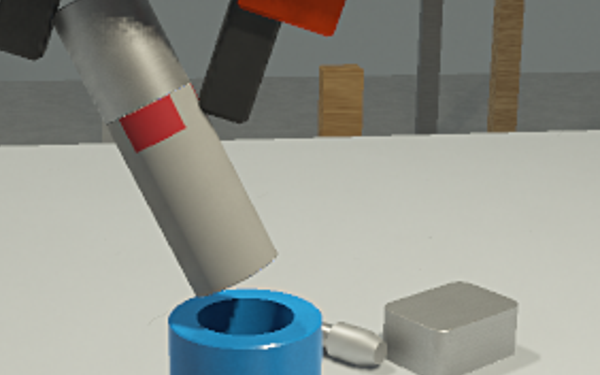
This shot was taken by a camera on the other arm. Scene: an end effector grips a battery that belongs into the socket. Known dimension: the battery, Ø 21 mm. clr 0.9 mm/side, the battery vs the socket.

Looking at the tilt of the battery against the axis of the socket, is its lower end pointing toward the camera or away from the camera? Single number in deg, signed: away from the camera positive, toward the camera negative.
-9
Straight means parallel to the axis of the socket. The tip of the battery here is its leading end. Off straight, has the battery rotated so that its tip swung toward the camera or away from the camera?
Toward the camera
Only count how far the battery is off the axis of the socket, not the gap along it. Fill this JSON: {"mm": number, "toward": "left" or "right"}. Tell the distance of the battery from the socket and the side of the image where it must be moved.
{"mm": 1.9, "toward": "right"}
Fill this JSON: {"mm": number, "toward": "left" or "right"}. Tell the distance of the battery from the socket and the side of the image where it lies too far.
{"mm": 1.9, "toward": "left"}
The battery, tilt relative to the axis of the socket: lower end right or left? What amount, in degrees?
right, 27°
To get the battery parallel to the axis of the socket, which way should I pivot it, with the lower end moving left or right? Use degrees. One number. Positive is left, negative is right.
27
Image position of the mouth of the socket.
(245, 316)
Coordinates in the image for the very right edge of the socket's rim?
(294, 315)
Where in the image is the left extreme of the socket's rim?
(196, 316)
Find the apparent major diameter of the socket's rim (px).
98 px
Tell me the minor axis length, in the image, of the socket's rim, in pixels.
37 px
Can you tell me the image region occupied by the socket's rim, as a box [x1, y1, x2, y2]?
[196, 298, 294, 335]
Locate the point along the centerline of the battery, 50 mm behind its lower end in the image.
(134, 78)
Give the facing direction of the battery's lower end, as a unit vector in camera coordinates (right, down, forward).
[0.44, 0.89, 0.15]
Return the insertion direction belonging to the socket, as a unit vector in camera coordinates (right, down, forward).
[-0.02, 0.96, 0.27]
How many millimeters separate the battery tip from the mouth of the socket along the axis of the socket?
10.9 mm
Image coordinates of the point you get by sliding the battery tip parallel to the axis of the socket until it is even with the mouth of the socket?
(237, 319)
